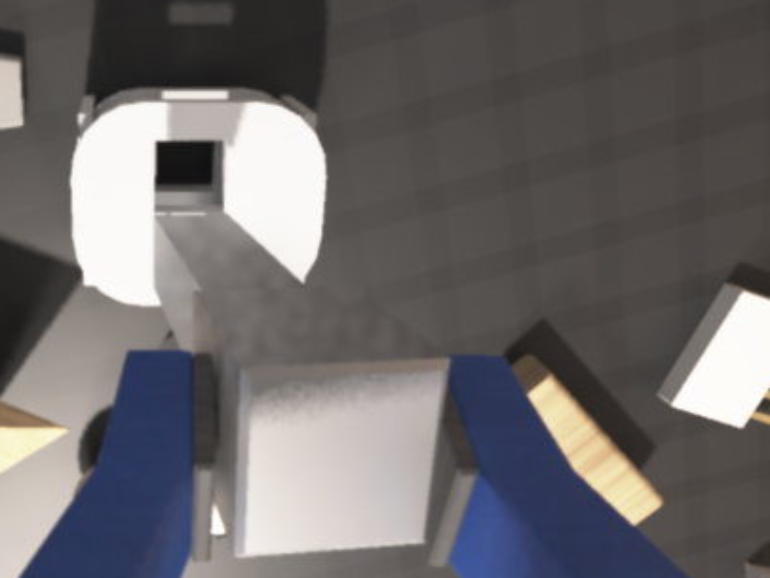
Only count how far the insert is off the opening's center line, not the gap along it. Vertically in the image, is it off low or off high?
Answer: Low
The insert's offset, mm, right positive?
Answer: -2.2 mm
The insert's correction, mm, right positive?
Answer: 2.2 mm
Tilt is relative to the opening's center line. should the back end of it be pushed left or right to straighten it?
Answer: left
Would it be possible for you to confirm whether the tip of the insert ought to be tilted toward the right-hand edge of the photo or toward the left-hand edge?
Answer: It ought to be tilted toward the right-hand edge.
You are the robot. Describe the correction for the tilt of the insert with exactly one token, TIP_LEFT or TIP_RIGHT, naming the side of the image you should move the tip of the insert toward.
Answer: TIP_RIGHT
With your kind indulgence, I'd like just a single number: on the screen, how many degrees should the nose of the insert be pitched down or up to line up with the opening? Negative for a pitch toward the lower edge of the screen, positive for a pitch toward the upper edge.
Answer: +4°
